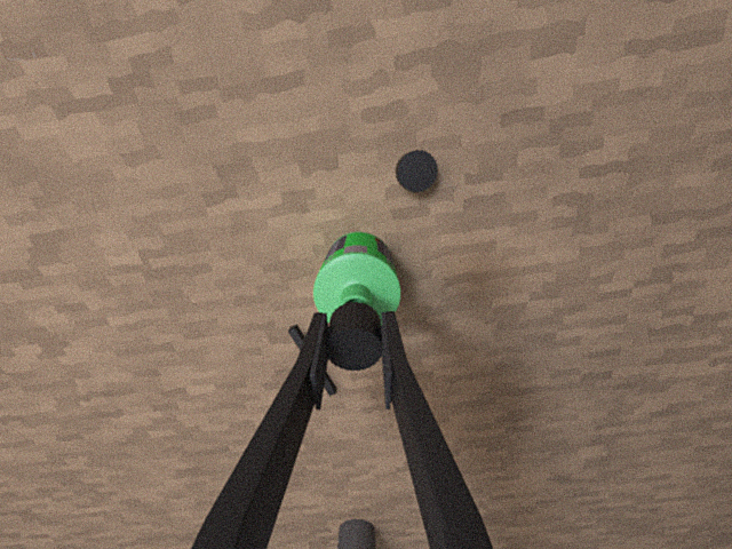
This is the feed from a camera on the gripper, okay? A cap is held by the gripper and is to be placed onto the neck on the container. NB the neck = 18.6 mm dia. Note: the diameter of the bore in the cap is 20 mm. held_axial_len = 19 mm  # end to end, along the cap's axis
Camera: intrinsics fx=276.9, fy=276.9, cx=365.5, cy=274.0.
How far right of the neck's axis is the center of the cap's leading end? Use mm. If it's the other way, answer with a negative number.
0
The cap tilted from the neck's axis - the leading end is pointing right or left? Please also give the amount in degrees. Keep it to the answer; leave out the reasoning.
1° left
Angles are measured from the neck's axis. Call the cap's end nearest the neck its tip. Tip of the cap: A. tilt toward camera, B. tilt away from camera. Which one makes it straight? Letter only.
B
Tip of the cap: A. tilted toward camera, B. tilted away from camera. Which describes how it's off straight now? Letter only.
A
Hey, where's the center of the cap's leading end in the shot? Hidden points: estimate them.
(355, 322)
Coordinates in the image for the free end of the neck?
(355, 310)
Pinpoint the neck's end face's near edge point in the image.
(356, 295)
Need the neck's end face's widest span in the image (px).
34
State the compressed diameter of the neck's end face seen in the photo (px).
30
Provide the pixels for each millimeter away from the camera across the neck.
1.6
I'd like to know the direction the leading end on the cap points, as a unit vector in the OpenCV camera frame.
[0.00, -0.50, 0.87]
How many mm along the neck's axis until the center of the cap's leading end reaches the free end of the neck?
12 mm
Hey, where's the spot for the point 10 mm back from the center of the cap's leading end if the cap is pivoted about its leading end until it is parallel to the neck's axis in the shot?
(354, 334)
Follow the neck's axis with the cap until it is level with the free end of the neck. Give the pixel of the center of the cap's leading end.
(356, 310)
